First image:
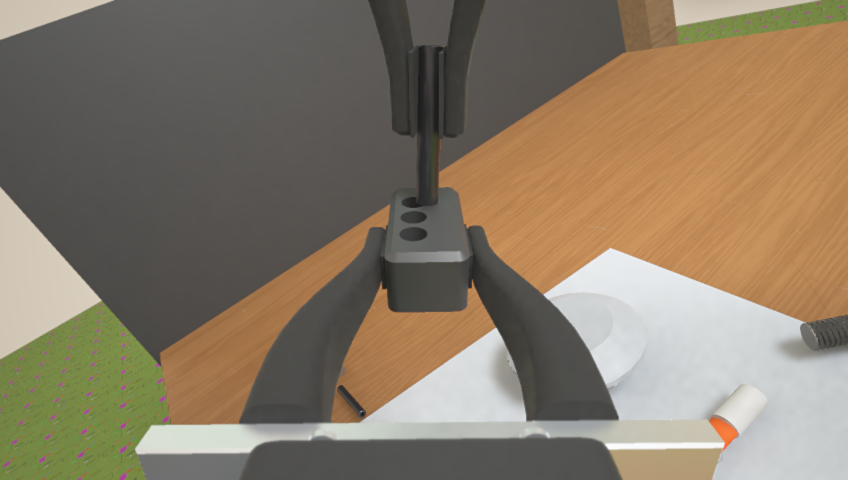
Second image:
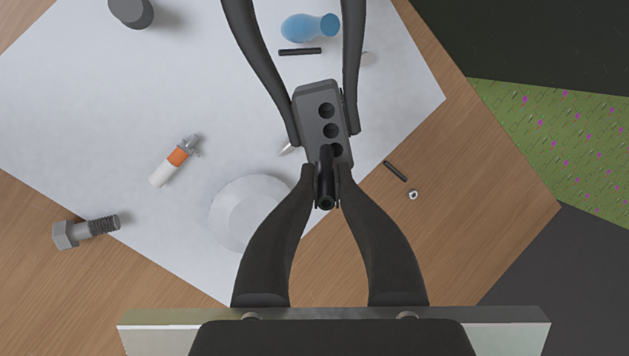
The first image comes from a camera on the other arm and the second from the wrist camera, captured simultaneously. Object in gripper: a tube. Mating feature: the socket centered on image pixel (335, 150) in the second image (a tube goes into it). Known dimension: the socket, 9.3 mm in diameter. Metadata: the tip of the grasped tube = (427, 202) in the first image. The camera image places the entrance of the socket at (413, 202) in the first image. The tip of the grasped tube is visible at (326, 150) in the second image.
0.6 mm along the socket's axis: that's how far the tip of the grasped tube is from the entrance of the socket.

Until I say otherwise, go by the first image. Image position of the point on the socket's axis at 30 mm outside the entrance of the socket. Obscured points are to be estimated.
(411, 122)
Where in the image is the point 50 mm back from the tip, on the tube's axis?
(431, 55)
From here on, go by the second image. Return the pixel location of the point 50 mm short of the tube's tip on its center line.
(326, 199)
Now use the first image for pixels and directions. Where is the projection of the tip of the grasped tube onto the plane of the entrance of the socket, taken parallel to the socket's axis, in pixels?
(427, 203)
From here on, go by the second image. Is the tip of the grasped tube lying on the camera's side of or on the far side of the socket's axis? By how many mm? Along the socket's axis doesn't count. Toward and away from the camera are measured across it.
Camera's side, 1 mm
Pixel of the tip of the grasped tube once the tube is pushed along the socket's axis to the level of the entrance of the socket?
(326, 149)
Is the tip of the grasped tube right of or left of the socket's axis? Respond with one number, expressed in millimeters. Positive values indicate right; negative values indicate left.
-5
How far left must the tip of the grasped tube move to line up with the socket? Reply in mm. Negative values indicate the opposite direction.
-5
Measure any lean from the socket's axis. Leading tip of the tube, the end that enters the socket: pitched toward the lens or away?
Toward the lens
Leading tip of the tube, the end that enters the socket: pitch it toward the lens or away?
Away
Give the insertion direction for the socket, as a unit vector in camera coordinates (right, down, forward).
[0.02, -0.41, 0.91]
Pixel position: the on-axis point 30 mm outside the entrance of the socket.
(337, 170)
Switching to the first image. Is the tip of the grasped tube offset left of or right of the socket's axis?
Right
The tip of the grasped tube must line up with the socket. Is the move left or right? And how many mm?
Left, 5 mm
